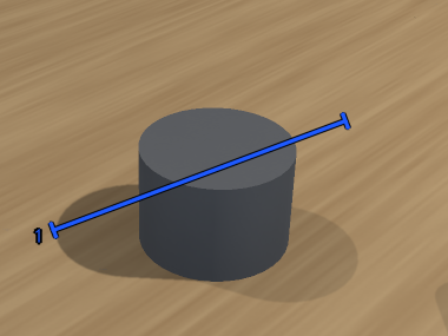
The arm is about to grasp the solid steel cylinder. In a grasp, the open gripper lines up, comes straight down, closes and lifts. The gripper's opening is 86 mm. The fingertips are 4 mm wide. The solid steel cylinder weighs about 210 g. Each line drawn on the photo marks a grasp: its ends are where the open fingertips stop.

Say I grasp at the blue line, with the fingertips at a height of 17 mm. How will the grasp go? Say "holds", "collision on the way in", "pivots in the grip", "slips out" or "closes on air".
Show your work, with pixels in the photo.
Open fingertips: (53, 230) and (345, 120)
Way in: clear.
The fingers overlap it by 8 mm from their tips.
Width at the pads: 36 mm
Once gripped, the pads press on it head-on.
Weight: about 210 g
Center of mass: (215, 191), 2 mm horizontally from the middle of where it's gripped
The pads can hold that.
Answer: holds
